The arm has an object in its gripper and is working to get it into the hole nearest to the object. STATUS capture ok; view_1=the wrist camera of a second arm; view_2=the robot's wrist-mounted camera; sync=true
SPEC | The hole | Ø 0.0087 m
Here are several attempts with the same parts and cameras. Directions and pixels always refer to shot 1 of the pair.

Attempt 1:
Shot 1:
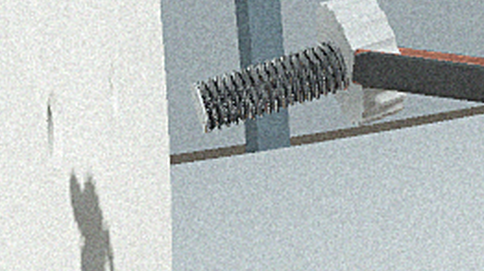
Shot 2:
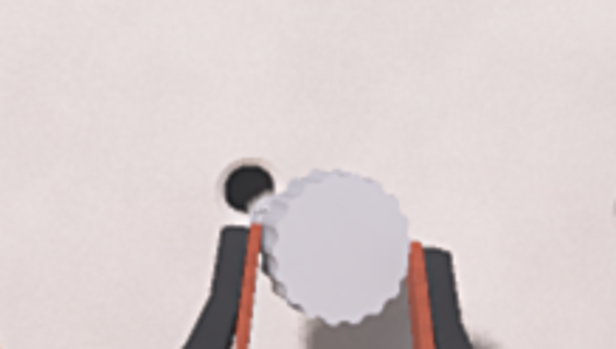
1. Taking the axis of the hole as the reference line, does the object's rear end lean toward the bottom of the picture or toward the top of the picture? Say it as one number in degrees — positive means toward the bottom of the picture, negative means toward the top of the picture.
-12.7
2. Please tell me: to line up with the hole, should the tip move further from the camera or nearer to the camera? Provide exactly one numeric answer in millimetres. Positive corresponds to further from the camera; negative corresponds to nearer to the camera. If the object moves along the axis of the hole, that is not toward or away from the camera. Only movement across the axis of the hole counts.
-0.4
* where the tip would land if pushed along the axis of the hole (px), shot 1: [54, 118]

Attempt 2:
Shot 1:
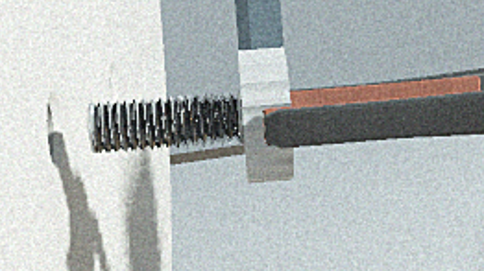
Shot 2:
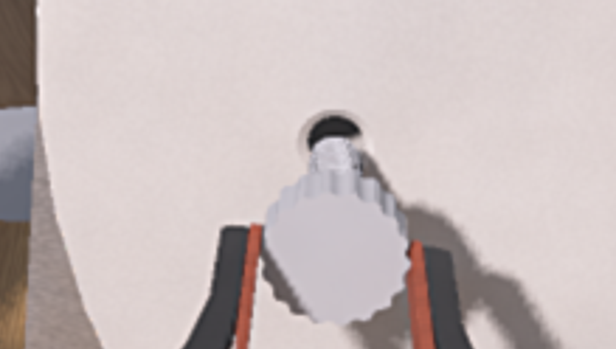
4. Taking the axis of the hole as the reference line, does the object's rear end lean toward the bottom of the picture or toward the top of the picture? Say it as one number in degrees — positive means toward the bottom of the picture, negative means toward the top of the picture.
0.0
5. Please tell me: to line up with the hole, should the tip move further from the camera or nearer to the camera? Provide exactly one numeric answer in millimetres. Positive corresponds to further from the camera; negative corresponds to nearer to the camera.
0.0
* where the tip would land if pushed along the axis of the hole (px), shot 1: [55, 130]

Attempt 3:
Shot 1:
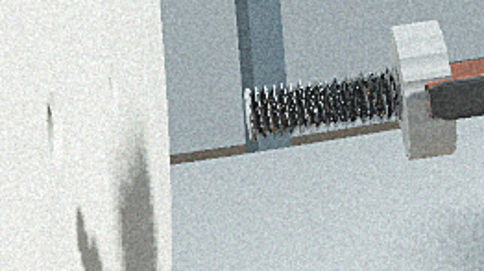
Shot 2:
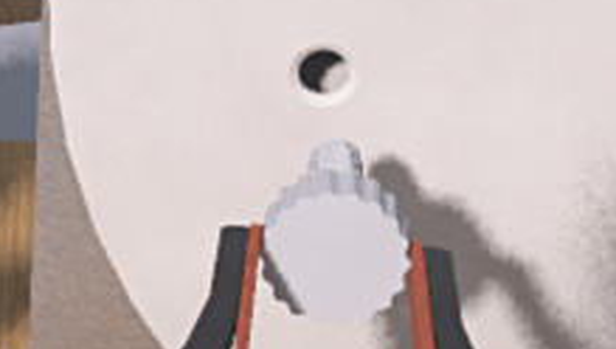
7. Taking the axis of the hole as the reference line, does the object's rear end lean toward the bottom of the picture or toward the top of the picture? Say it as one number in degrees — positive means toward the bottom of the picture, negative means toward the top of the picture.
-3.4
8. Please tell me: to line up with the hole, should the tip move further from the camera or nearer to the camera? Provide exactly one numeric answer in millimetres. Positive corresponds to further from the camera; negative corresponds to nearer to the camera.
0.2
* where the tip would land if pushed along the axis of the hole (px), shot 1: [54, 128]

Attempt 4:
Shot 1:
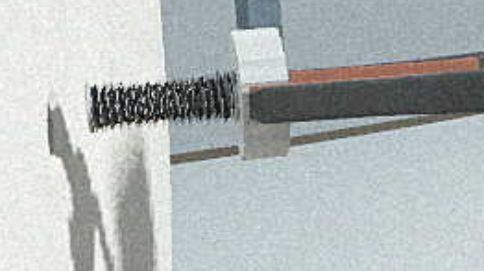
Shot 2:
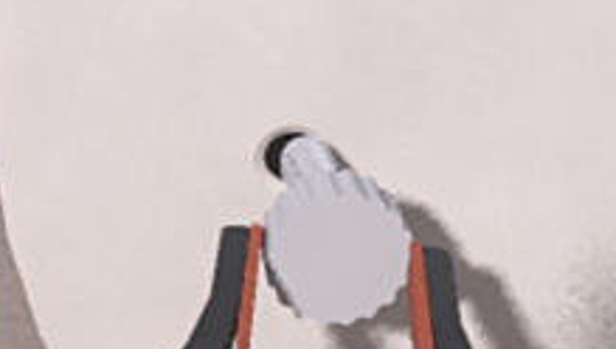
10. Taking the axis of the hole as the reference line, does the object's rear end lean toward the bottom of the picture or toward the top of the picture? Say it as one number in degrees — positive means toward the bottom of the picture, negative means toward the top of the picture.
-0.7
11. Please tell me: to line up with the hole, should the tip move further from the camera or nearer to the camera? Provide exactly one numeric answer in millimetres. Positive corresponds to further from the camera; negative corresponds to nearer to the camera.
-1.3
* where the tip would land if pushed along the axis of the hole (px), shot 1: [55, 110]

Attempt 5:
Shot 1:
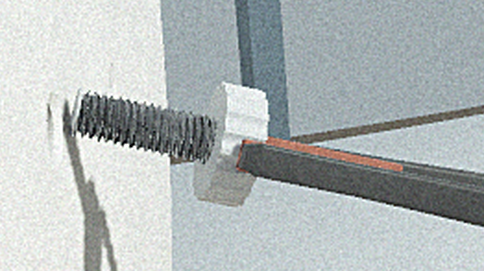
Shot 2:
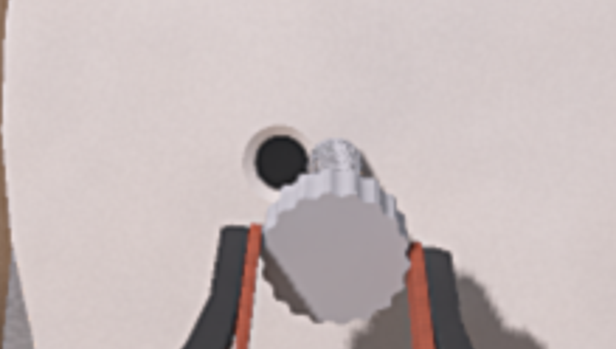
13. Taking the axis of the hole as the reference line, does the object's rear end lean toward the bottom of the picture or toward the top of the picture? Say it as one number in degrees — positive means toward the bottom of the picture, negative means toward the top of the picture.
16.3
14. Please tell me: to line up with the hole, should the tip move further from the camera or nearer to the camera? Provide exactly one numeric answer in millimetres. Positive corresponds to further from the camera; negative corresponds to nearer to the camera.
-8.3
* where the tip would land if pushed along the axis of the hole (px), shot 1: [64, 111]

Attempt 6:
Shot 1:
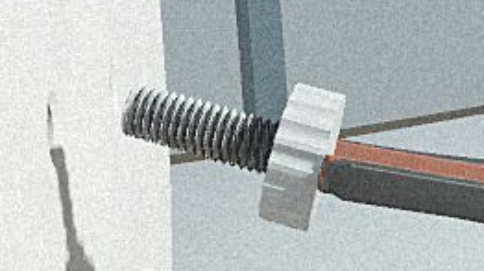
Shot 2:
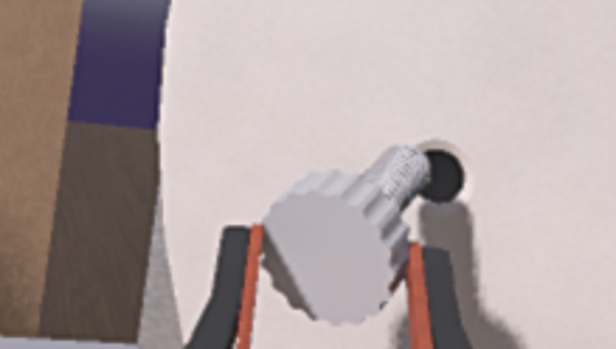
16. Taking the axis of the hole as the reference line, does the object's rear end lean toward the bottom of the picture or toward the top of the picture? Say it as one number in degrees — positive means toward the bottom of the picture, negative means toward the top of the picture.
19.3
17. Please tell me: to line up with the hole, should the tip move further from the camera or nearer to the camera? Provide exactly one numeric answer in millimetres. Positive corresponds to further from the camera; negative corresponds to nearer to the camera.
3.8
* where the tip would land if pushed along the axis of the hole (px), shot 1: [48, 114]
